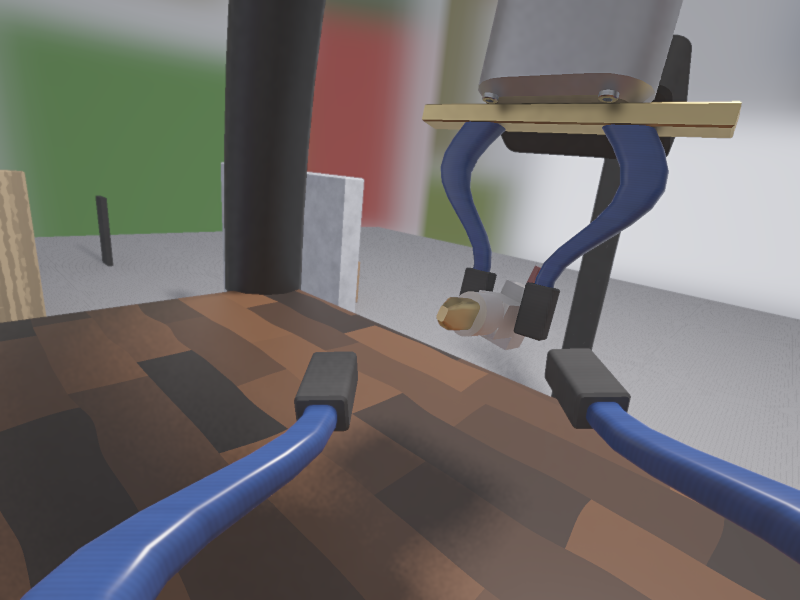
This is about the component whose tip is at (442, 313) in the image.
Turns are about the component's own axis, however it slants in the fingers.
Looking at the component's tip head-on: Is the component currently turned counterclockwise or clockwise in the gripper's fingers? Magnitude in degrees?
clockwise, 11°
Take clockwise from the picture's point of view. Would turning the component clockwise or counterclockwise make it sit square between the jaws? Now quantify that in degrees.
counterclockwise, 11°
